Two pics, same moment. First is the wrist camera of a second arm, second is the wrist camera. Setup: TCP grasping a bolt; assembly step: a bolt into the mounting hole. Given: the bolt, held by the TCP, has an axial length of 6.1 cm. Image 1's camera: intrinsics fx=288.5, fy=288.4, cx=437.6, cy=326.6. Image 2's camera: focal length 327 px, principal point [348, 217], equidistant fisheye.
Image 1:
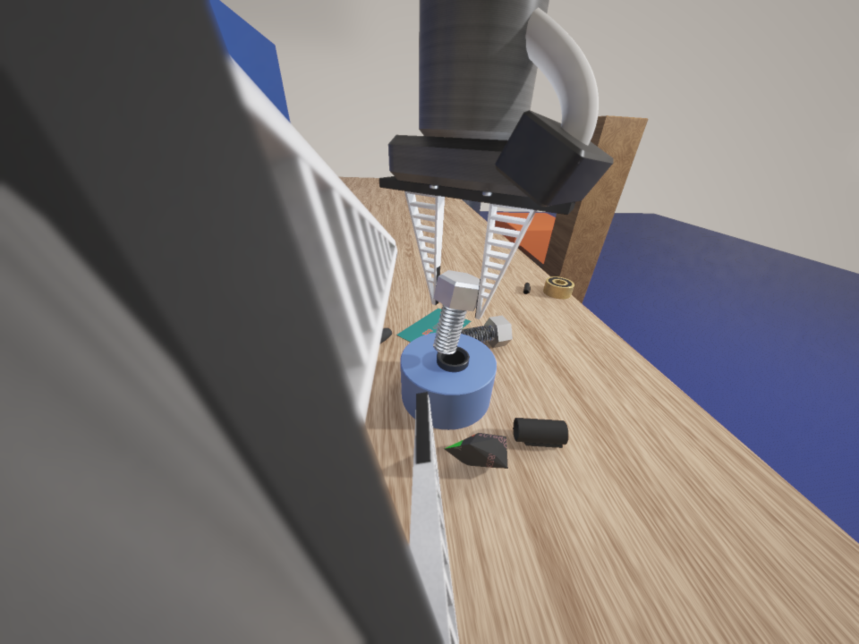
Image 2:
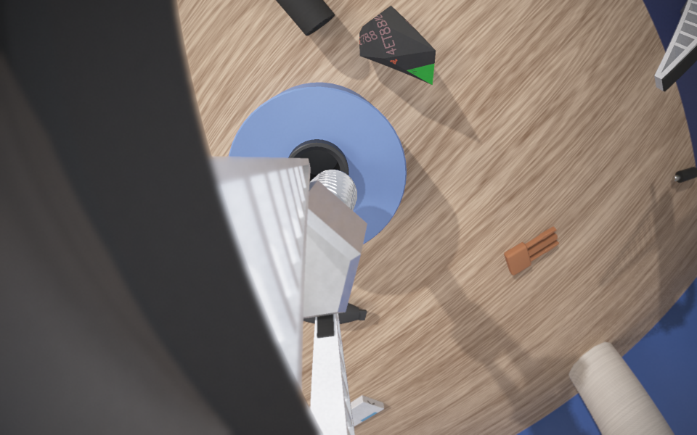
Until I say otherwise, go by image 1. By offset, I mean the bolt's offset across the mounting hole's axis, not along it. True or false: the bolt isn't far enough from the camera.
True

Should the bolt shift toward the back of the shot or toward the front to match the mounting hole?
Toward the back

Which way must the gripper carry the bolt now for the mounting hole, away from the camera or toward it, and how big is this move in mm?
Away from the camera, 3 mm.

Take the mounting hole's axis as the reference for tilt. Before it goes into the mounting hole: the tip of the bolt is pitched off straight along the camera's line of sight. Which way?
Toward the lens

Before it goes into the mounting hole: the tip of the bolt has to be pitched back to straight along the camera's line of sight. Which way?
Away from the lens

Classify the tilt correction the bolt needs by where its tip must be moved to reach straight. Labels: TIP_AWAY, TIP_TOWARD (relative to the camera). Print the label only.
TIP_AWAY

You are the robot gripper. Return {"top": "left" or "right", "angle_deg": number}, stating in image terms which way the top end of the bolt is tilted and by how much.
{"top": "right", "angle_deg": 9.1}

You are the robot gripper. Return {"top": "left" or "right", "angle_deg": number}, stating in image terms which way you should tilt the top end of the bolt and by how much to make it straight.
{"top": "left", "angle_deg": 9.1}

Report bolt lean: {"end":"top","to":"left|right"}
{"end":"top","to":"right"}

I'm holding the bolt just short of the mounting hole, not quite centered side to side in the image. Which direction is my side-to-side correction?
Rightward.

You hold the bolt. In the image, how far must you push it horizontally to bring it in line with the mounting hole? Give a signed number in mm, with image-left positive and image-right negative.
-8 mm
